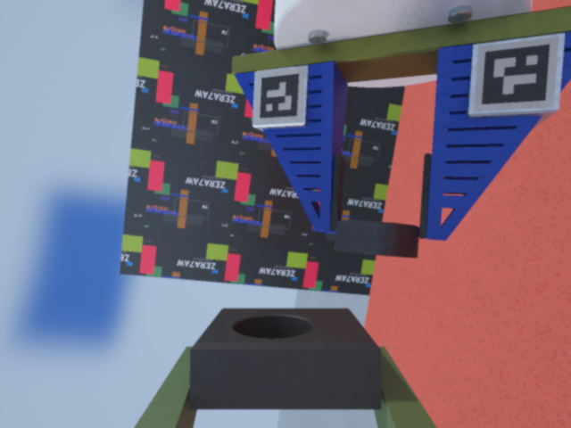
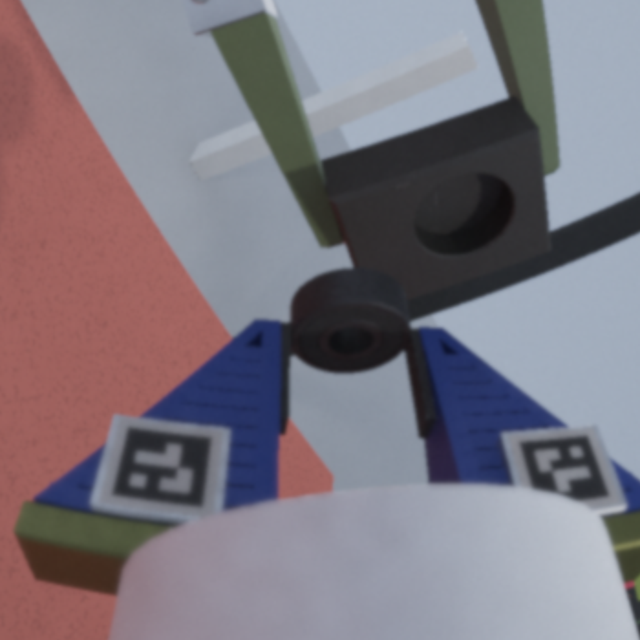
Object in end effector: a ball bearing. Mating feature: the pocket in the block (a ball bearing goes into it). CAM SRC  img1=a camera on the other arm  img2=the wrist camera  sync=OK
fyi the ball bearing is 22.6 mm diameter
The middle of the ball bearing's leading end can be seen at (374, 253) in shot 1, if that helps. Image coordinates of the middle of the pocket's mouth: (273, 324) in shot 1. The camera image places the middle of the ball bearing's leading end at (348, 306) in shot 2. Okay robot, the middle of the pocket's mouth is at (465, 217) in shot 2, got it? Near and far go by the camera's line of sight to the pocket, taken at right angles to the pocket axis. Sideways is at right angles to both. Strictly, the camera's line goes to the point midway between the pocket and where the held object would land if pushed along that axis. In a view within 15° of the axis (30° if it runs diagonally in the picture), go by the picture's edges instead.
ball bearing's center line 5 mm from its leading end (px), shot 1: (375, 236)
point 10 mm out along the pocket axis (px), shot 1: (273, 291)
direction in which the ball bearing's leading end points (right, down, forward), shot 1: [-0.08, 0.99, -0.07]
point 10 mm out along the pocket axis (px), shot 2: (478, 246)
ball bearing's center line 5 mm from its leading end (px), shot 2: (349, 326)
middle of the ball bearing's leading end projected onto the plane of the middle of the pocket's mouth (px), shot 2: (334, 235)
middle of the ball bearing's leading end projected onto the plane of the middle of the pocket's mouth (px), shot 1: (375, 331)
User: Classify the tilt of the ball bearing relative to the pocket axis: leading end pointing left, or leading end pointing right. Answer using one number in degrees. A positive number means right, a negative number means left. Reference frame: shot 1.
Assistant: -4.5
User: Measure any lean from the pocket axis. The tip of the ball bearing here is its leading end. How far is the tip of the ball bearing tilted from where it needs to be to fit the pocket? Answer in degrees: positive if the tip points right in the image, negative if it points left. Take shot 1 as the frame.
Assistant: -4.5°
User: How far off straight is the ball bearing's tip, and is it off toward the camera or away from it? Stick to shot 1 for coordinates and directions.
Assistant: 2.3°, toward the camera
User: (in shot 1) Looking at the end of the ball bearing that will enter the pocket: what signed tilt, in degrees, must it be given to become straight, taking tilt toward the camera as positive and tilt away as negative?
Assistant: -2.3°
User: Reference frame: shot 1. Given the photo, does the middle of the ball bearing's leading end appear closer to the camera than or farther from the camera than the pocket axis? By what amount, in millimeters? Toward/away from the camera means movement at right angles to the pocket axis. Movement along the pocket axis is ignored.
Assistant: 3 mm closer
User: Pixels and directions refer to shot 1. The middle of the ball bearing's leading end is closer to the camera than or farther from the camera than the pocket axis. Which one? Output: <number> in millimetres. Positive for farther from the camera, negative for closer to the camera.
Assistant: -3
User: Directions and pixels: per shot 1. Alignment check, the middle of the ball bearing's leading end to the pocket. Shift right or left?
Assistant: left
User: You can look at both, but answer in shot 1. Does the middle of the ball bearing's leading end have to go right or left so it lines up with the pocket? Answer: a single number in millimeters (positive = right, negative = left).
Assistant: -29
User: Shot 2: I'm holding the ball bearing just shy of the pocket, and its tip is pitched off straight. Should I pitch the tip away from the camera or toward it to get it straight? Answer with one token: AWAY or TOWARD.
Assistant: AWAY
